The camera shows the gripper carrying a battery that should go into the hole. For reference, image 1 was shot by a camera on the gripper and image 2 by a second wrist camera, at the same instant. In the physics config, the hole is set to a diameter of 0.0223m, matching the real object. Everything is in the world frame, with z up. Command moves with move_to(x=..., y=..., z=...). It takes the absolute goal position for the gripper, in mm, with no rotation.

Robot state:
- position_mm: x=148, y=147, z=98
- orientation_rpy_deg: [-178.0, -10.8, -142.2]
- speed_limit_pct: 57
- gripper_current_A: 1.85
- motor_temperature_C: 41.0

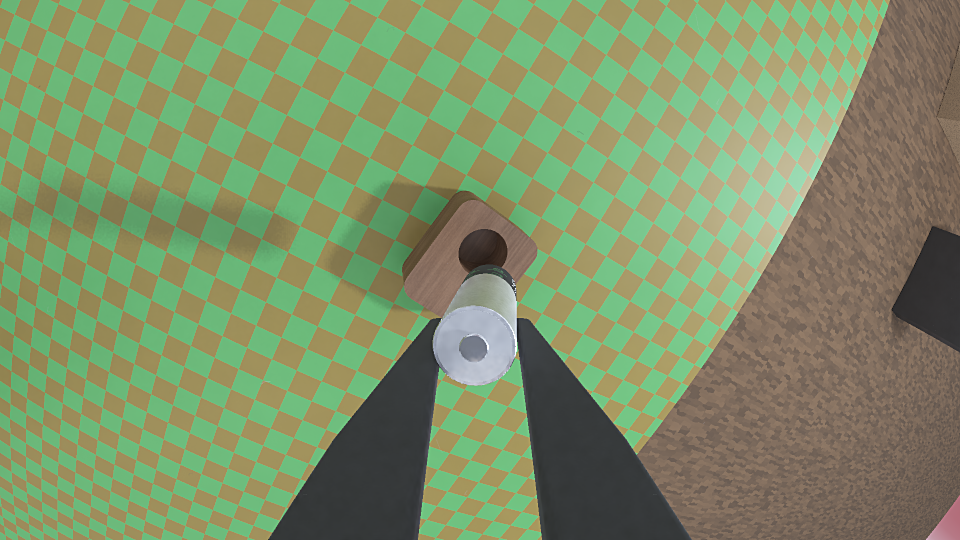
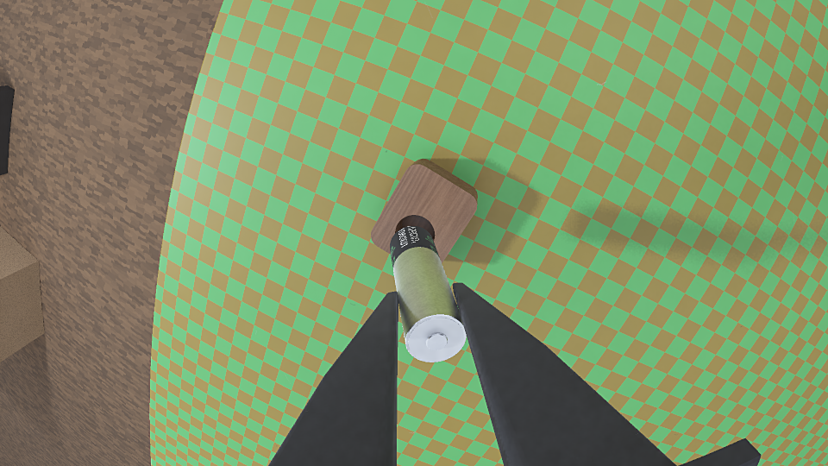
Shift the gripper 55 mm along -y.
move_to(x=148, y=92, z=98)
